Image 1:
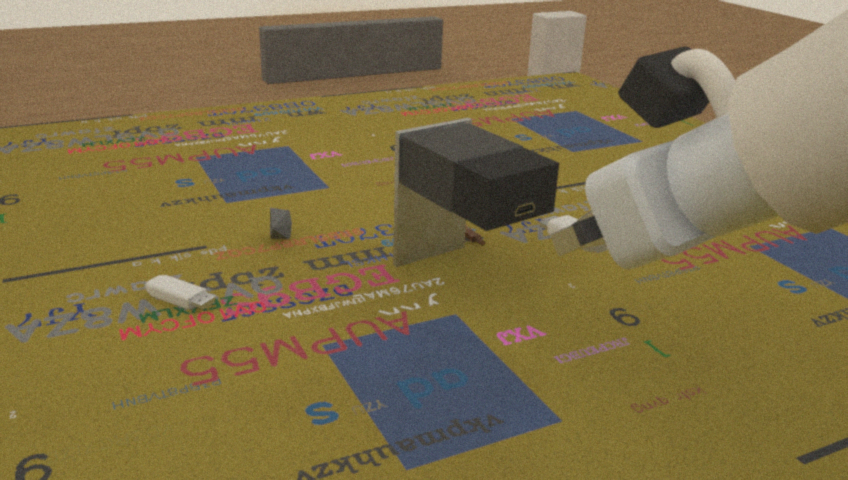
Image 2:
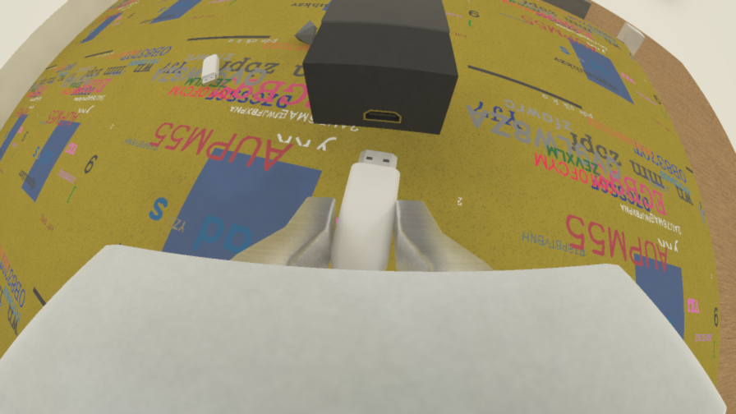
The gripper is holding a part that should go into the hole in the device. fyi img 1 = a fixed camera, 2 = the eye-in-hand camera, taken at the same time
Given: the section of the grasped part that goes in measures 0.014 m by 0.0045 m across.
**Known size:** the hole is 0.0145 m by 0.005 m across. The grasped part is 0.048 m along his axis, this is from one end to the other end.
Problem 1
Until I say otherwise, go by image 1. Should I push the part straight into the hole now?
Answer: No. Tilt the part's rear end 3 degrees toward the bottom of the picture and 6 degrees further from the camera, pivoting on its leading end. Then guide it straight in.
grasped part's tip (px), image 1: (548, 220)
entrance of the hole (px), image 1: (525, 209)
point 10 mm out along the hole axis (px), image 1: (535, 214)
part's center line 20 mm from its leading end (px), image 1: (570, 230)
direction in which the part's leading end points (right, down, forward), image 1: [-0.53, -0.30, 0.80]
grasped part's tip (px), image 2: (379, 155)
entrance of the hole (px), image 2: (382, 116)
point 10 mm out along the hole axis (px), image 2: (380, 133)
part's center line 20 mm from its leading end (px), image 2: (370, 198)
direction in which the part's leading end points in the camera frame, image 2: [0.16, -0.84, 0.52]
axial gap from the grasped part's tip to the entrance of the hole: 20.9 mm
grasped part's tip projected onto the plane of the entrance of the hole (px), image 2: (382, 115)
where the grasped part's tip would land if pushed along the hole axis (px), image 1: (525, 208)
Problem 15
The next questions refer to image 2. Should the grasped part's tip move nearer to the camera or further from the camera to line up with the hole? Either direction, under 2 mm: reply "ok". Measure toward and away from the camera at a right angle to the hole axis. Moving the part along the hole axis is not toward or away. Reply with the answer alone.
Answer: ok
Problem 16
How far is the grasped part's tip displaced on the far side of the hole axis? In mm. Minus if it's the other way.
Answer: -0.2
